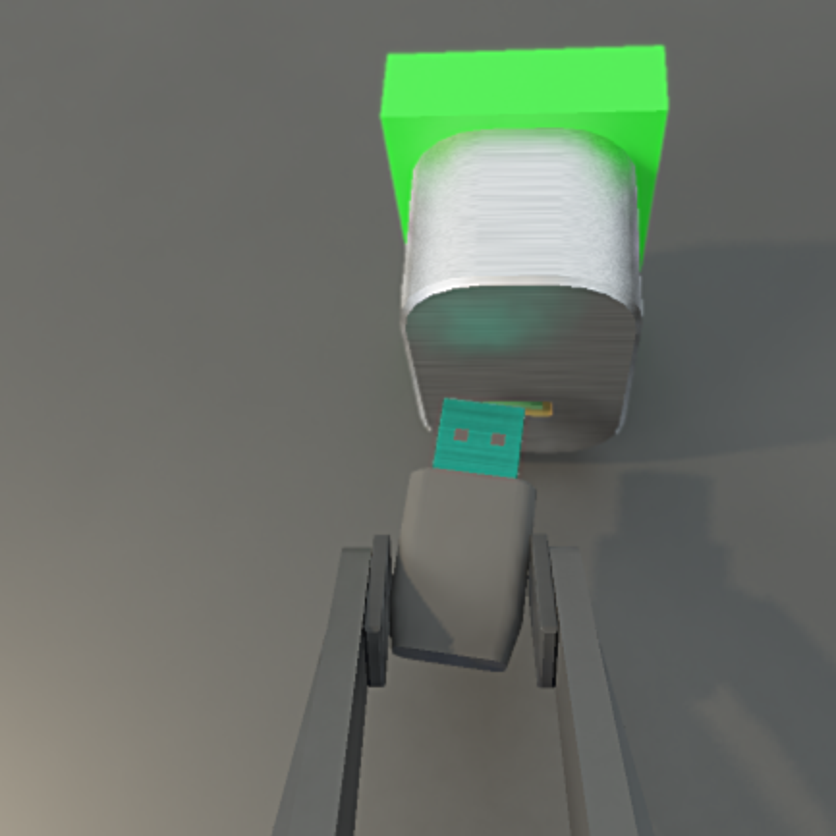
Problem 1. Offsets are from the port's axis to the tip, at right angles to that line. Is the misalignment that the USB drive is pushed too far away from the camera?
No
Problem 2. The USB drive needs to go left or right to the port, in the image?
Right
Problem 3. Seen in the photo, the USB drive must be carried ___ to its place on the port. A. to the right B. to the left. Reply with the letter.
A
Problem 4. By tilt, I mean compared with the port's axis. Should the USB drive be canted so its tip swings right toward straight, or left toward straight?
Left
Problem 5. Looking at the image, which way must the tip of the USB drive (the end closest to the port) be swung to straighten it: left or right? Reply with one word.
left
